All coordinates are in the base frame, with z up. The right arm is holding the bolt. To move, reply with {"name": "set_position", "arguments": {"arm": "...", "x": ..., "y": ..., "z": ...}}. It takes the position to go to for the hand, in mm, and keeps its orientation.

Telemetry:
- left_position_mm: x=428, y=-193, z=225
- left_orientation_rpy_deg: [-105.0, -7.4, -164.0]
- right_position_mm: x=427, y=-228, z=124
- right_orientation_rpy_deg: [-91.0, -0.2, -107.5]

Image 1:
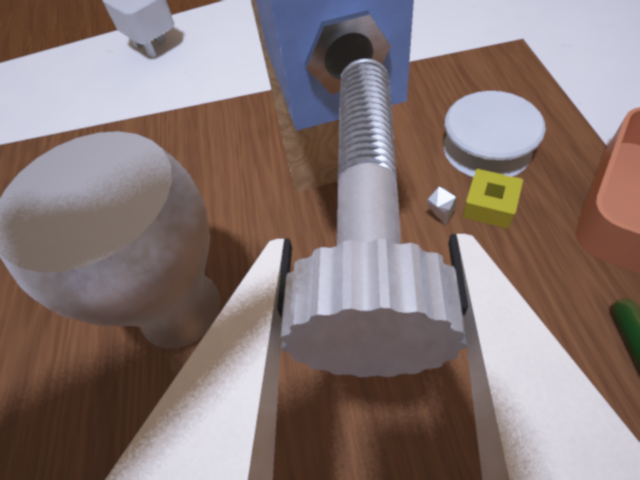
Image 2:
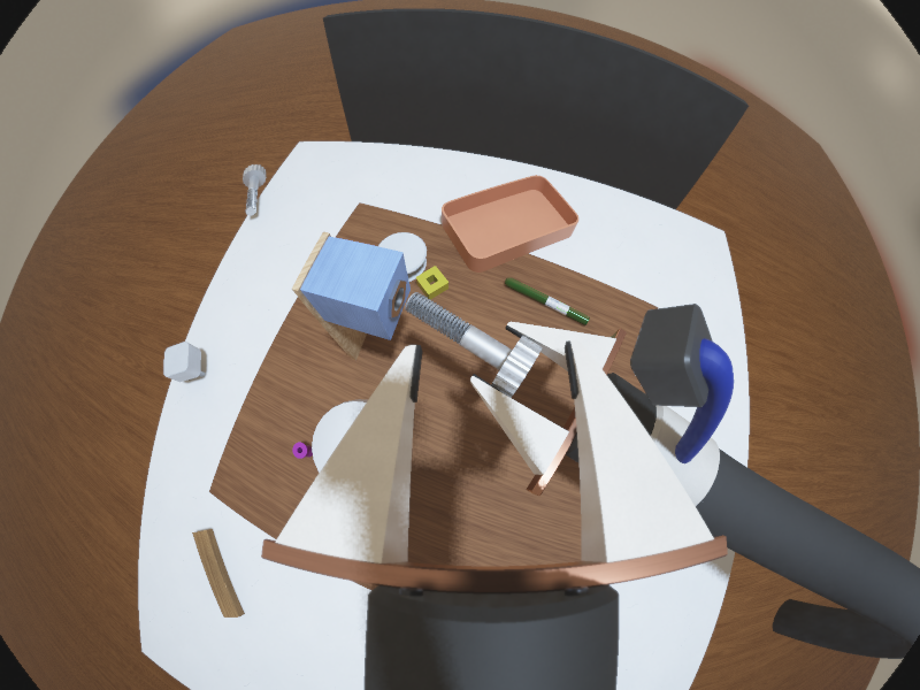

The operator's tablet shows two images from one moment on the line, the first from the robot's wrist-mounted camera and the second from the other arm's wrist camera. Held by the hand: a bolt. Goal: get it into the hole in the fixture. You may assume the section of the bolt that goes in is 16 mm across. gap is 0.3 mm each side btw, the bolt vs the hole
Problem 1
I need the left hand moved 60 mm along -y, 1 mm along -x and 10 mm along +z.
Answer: {"name": "set_position", "arguments": {"arm": "left", "x": 427, "y": -253, "z": 235}}
